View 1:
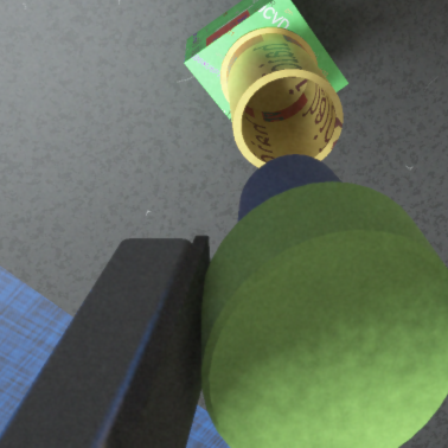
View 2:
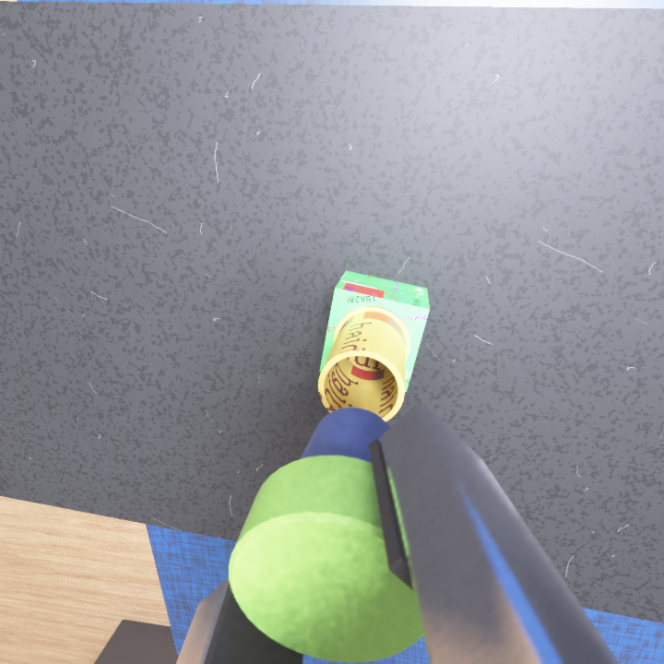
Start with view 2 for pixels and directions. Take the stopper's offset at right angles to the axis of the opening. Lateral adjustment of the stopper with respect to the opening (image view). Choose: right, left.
Left
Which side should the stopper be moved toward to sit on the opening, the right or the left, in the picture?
left
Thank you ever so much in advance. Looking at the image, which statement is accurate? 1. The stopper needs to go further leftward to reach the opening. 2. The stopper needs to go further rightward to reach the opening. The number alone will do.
1
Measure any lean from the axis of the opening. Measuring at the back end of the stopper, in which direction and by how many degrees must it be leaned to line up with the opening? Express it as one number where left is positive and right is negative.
+2°
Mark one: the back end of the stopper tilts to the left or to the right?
right
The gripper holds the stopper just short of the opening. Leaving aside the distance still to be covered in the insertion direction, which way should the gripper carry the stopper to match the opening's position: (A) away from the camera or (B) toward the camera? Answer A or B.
A
